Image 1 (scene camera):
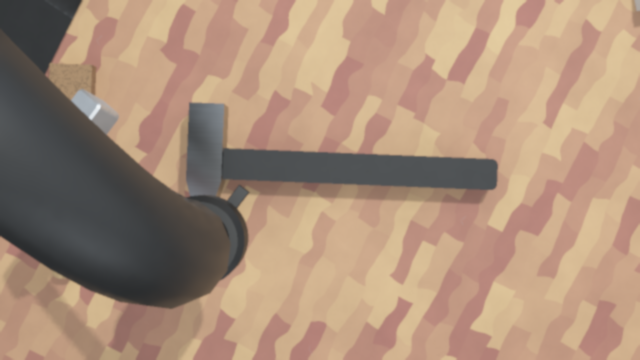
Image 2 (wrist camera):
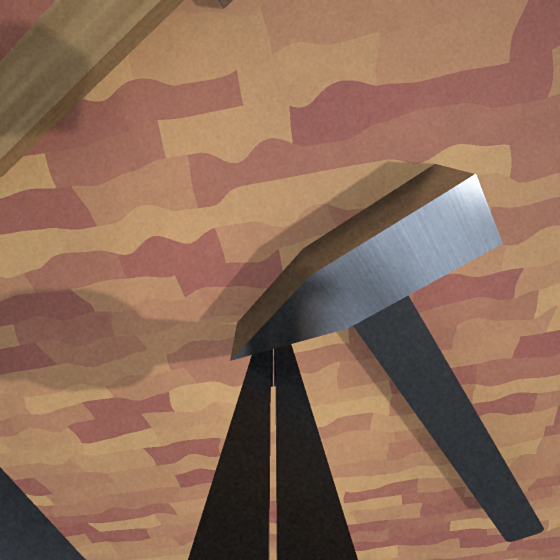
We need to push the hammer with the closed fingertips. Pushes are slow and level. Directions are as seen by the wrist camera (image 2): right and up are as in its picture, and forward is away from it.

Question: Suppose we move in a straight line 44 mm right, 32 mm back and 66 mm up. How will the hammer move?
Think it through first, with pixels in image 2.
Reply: The push goes from (273, 353) to (382, 205).
In image 2, it goes mostly up.
The center of mass is at (377, 290).
The push's line passes left of the center of mass.
Pushing up, left of the center of mass, turns it clockwise.
Answer: It slides, and turns clockwise by about 40° (seen from above).
